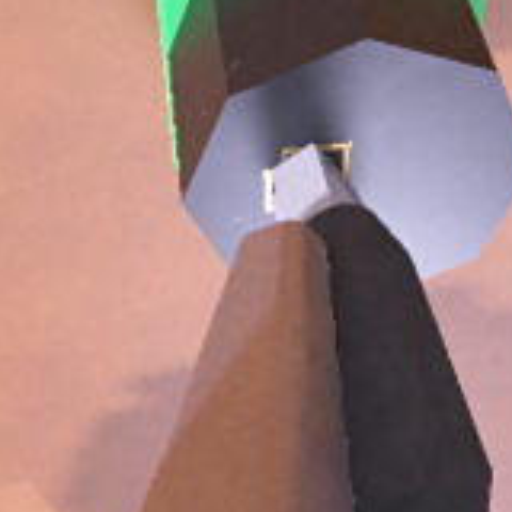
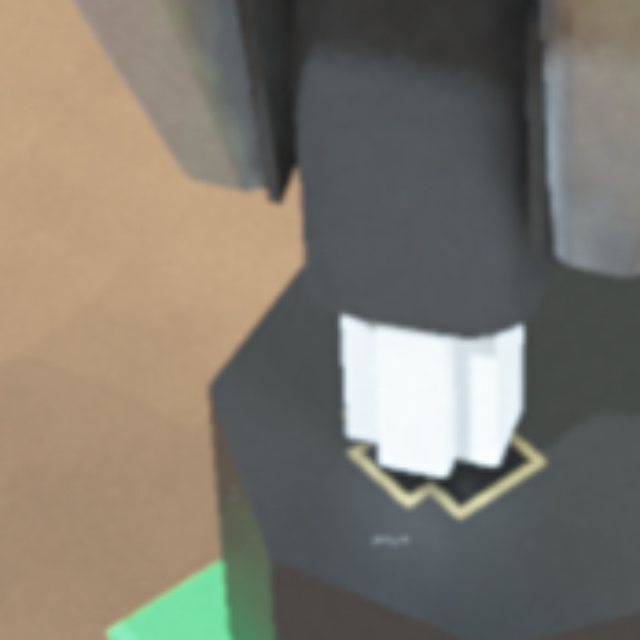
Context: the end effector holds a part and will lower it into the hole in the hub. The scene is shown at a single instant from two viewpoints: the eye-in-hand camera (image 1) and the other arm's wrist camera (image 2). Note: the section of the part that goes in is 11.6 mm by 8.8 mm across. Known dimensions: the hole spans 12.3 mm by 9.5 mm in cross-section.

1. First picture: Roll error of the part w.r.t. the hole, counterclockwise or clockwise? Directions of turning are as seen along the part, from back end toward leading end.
counterclockwise
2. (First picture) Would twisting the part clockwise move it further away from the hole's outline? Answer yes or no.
No
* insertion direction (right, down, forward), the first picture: [-0.17, -0.68, 0.71]
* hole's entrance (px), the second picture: (443, 438)
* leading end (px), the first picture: (316, 183)
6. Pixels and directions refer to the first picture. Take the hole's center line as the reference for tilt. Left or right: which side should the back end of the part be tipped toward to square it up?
Left
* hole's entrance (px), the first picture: (315, 185)
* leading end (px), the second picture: (434, 424)
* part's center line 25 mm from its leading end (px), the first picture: (358, 318)
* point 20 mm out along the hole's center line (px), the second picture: (446, 249)
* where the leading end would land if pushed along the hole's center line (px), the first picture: (315, 180)
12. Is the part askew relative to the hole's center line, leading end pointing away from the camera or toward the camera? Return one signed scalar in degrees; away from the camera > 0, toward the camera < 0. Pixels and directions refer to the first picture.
5
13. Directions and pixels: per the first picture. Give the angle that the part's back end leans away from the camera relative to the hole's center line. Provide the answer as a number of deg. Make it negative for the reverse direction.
-5
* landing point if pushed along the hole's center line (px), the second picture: (434, 430)
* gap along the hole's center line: 0.7 mm
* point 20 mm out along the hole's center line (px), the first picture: (340, 301)
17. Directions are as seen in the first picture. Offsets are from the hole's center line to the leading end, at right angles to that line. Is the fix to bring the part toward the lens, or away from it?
Away from the lens, 1.0 mm.
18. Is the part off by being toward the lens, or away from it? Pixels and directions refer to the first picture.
Toward the lens, 1.0 mm.
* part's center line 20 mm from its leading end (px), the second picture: (430, 217)
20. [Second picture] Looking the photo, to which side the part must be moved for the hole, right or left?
Right
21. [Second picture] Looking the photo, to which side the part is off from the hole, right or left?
Left
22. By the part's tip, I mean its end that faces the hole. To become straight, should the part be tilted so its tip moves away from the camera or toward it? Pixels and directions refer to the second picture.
It should be tilted so its tip moves away from the camera.
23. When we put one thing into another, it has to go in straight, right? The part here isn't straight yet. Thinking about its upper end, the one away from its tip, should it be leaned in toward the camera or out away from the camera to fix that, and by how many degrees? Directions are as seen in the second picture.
In toward the camera, 5 degrees.
